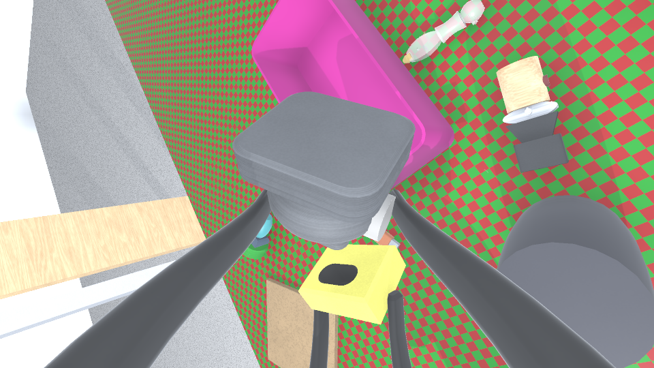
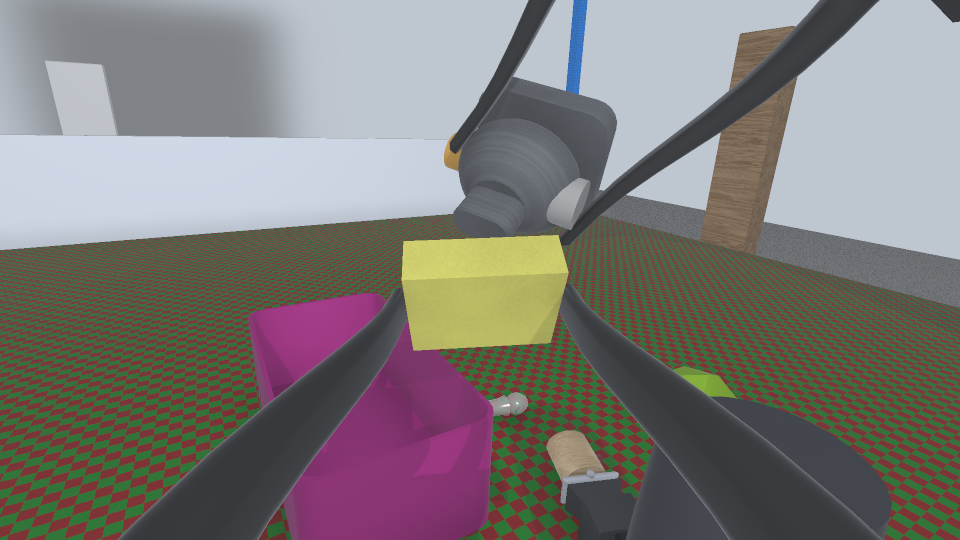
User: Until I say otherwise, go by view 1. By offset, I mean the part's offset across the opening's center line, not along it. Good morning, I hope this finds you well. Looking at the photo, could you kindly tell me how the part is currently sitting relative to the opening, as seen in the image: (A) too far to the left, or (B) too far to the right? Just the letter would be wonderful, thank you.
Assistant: B
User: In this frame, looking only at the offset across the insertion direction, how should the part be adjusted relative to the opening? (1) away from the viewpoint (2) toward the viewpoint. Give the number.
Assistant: 2
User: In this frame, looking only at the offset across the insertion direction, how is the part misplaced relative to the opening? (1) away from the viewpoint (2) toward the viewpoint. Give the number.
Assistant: 1
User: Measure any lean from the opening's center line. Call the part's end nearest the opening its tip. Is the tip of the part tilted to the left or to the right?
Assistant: The tip is tilted to the left.
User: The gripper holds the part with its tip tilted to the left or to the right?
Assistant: The tip is tilted to the left.
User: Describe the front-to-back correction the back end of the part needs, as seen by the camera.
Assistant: Leaning away from the camera
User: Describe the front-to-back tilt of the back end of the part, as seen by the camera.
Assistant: Leaning toward the camera
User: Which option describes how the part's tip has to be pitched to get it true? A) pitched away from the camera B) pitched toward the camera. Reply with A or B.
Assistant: B
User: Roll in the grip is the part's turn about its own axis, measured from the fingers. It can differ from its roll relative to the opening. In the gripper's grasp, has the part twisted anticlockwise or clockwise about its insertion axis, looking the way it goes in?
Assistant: Clockwise
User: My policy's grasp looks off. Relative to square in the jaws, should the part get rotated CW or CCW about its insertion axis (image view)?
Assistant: CCW
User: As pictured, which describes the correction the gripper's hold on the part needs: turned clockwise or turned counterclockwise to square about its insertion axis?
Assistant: It needs to be turned counterclockwise.
